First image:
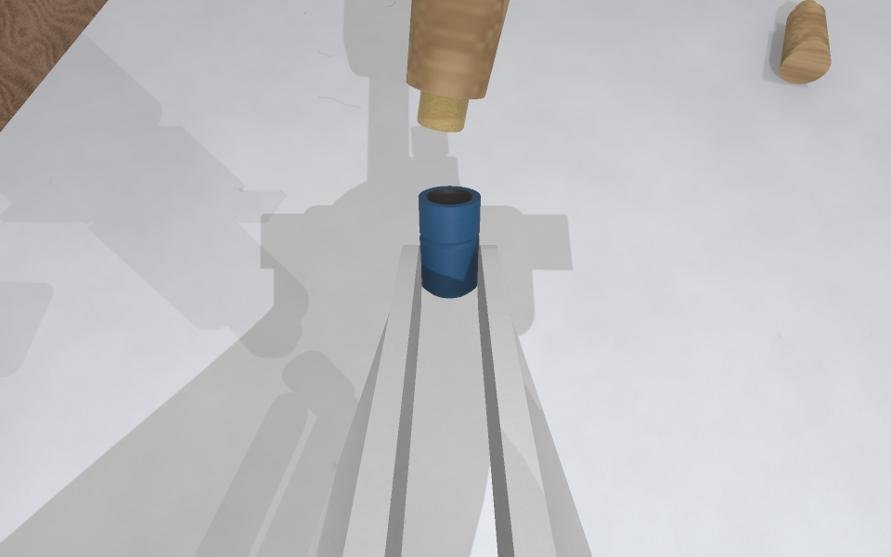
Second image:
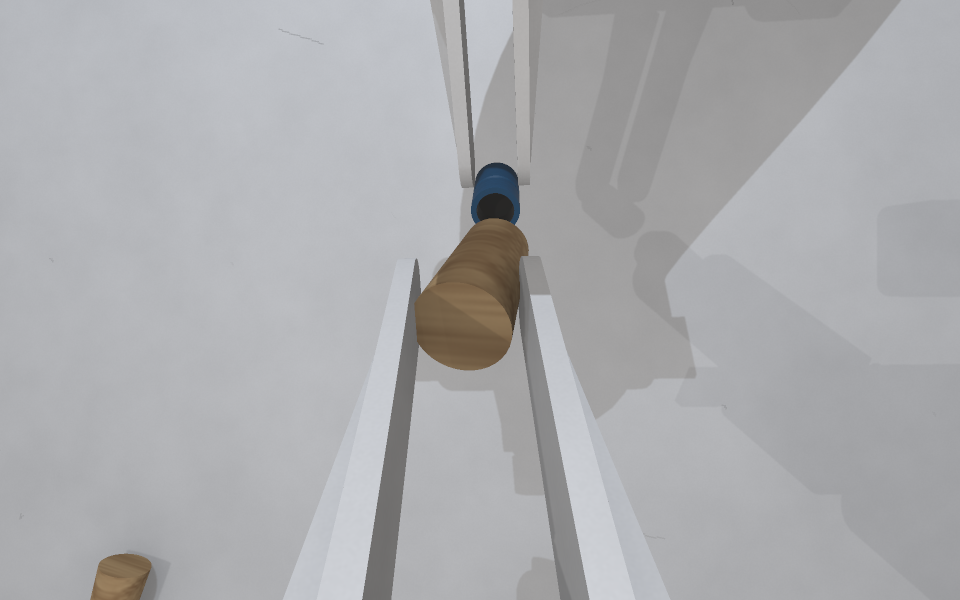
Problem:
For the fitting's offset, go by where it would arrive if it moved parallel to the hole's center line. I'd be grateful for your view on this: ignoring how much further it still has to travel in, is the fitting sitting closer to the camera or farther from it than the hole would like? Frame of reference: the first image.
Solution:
farther

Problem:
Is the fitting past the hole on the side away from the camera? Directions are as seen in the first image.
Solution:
Yes

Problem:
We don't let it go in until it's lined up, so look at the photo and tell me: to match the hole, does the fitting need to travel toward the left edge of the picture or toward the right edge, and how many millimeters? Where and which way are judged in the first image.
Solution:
Toward the right edge, 2.5 mm

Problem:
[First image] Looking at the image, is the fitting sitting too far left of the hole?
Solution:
Yes

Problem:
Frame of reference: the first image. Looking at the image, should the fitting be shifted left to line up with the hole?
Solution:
No

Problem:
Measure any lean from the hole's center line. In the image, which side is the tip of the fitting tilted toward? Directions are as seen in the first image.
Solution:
Left

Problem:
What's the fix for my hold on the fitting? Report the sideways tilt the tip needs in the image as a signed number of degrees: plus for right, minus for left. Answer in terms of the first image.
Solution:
10°

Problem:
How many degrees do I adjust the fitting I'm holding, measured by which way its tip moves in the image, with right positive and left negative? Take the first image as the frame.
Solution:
10°

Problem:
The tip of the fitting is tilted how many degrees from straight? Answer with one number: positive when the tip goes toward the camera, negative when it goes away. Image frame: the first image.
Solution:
-2°
